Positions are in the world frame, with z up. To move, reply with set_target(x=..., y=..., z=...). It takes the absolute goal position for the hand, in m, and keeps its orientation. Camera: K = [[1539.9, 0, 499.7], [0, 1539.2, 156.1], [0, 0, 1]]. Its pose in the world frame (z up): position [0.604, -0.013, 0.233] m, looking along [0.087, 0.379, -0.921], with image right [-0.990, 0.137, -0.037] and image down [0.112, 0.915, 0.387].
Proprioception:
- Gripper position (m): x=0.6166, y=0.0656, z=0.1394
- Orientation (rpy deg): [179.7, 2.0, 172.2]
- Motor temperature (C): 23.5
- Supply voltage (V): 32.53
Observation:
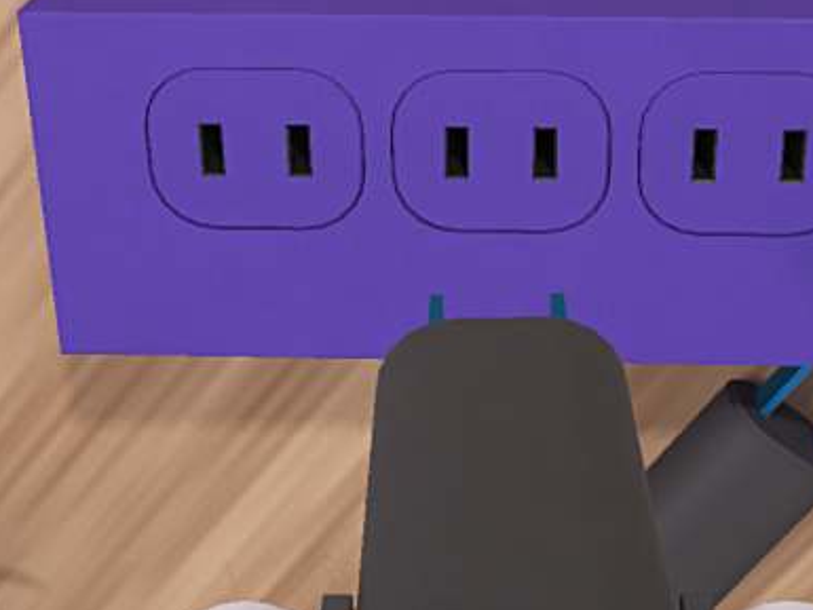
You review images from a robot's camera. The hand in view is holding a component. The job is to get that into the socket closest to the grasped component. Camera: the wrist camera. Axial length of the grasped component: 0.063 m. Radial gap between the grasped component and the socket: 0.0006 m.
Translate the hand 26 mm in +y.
set_target(x=0.6166, y=0.0916, z=0.1394)
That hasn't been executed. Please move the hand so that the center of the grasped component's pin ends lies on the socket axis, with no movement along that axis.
set_target(x=0.6192, y=0.0714, z=0.1394)
